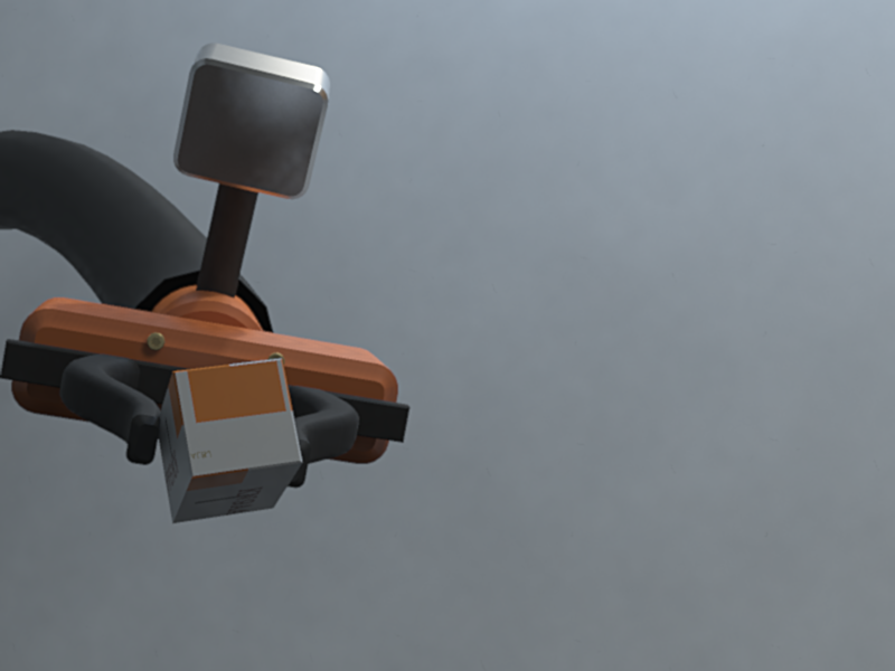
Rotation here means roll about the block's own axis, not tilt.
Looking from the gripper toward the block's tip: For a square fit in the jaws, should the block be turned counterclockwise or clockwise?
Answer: Counterclockwise

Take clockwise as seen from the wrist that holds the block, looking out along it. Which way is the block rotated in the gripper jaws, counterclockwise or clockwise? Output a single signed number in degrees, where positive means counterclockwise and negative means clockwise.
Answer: -18

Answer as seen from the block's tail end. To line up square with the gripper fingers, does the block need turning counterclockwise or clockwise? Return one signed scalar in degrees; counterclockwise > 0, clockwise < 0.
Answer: 18

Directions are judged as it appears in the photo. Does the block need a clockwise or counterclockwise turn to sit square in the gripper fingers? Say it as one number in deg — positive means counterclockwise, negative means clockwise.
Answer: -18

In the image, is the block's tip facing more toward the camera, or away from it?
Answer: Toward
